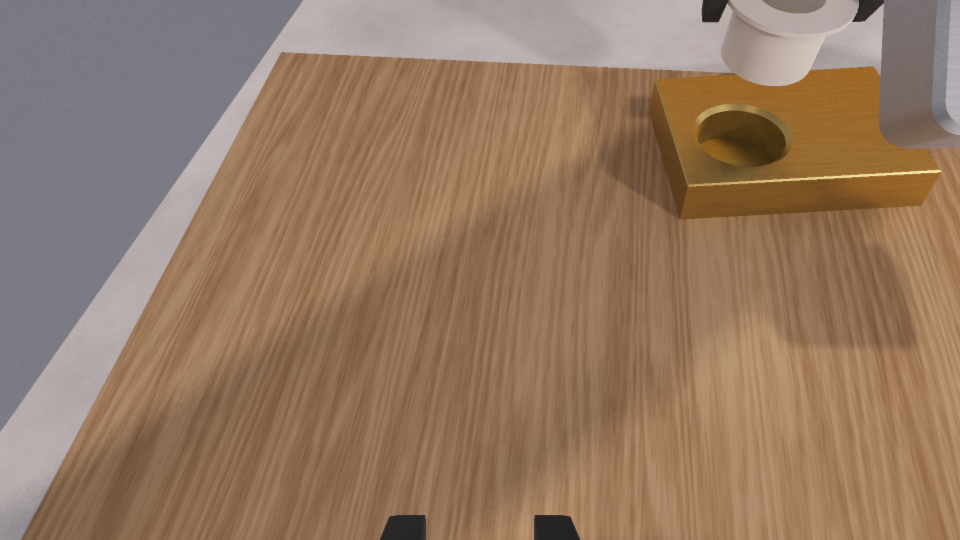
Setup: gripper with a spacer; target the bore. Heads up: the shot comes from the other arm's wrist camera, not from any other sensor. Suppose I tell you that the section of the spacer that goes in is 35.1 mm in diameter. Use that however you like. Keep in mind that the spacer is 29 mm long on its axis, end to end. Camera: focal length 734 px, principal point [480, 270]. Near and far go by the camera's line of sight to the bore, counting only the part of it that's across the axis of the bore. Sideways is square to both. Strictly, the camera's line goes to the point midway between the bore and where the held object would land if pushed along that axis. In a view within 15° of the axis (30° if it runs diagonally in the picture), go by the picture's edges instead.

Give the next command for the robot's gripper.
Swing the spacer's back end 4.3° to the left and 4.3° away from the viewer, pivoting on its leading end. Shift the spacer 16 mm toward the viewer. Then push it straight in.
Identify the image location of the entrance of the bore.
[742, 133]
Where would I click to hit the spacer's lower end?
[765, 55]
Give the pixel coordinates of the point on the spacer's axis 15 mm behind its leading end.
[778, 23]
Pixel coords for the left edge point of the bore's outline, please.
[698, 124]
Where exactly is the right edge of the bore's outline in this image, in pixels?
[786, 143]
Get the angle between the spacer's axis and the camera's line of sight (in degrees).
52.9
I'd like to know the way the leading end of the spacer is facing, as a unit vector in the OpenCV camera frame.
[0.01, 0.56, 0.83]
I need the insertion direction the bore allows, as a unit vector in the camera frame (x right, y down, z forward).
[0.04, 0.64, 0.77]
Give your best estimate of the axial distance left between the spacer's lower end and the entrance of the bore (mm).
27
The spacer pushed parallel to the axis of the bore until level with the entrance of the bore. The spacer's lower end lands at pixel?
[749, 110]
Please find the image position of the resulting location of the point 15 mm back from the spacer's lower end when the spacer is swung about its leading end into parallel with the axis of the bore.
[775, 21]
